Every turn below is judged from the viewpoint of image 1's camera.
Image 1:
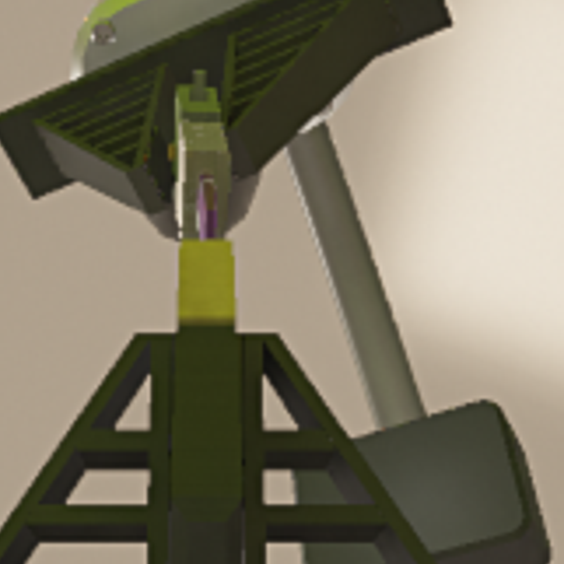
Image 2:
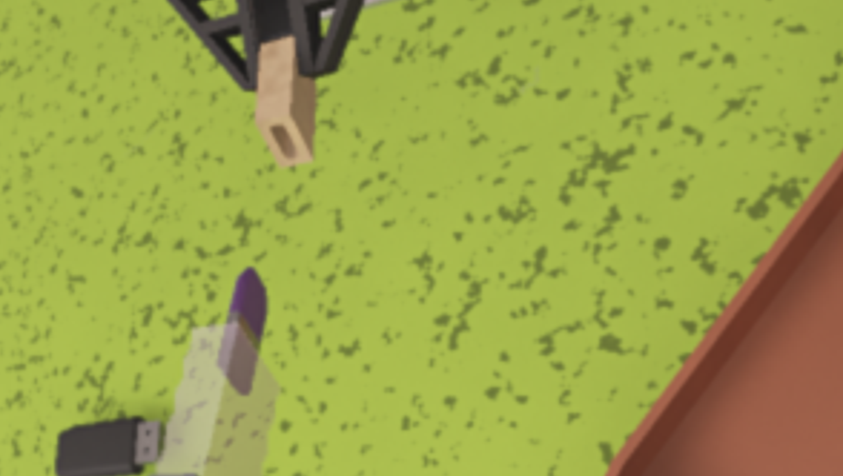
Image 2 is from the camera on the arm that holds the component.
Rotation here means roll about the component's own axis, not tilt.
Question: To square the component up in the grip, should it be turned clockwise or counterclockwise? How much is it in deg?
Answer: Counterclockwise, 27°
